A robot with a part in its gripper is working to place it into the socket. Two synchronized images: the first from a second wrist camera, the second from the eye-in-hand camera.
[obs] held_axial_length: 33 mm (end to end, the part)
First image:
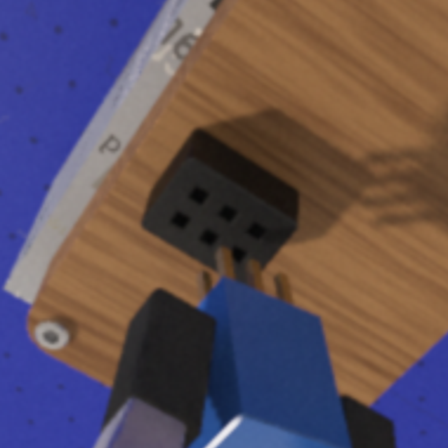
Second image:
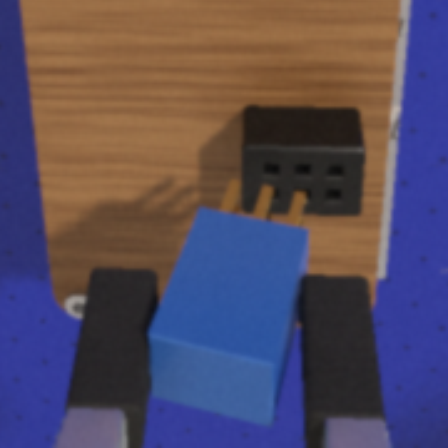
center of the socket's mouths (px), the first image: [218, 227]
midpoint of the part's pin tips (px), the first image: [242, 275]
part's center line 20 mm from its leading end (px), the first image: [259, 379]
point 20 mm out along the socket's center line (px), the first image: [206, 305]
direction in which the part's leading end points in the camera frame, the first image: [-0.09, -0.71, 0.70]
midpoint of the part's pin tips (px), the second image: [267, 202]
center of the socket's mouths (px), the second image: [302, 183]
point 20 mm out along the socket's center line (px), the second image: [308, 285]
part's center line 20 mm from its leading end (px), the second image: [235, 302]
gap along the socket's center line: 6 mm
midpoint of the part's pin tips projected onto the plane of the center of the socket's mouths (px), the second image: [267, 175]
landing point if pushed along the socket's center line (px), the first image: [244, 253]
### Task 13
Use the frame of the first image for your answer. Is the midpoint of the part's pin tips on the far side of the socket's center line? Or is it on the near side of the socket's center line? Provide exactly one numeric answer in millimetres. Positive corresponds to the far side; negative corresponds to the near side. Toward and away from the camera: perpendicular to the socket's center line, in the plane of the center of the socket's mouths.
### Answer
4
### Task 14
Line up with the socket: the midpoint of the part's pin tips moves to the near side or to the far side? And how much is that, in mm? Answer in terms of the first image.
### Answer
4 mm to the near side
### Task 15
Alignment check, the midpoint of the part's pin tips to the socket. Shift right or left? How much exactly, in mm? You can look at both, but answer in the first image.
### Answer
4 mm left
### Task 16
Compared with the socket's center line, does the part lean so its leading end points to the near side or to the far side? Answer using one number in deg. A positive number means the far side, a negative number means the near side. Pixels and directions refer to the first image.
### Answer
-8
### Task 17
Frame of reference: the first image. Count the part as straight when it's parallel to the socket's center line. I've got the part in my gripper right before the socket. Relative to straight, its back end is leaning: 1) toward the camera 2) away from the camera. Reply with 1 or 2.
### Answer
2
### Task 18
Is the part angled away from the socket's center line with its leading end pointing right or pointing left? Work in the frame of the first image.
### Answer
left
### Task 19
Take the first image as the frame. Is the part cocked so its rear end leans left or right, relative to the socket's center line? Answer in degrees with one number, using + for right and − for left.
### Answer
11
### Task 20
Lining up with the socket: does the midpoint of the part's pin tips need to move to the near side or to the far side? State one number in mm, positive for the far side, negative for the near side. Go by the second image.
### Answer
2
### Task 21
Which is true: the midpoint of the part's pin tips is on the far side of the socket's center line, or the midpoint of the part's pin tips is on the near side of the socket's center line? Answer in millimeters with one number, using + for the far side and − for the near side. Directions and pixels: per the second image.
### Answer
-2
